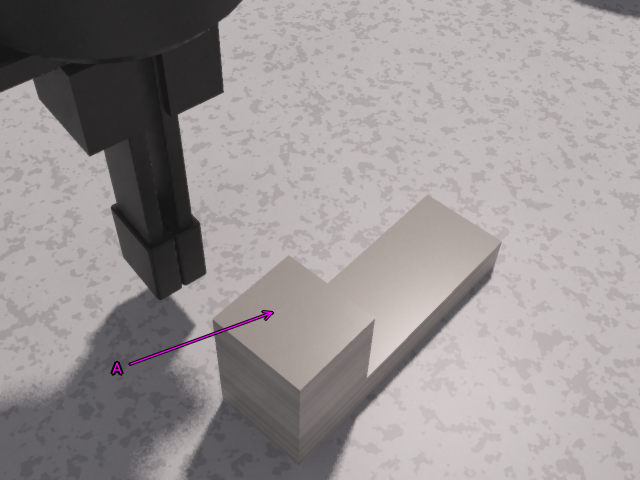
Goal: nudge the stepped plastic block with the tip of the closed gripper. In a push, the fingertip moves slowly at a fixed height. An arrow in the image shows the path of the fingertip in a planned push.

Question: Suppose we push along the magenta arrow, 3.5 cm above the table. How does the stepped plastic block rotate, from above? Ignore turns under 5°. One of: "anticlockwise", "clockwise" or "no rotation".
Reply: no rotation
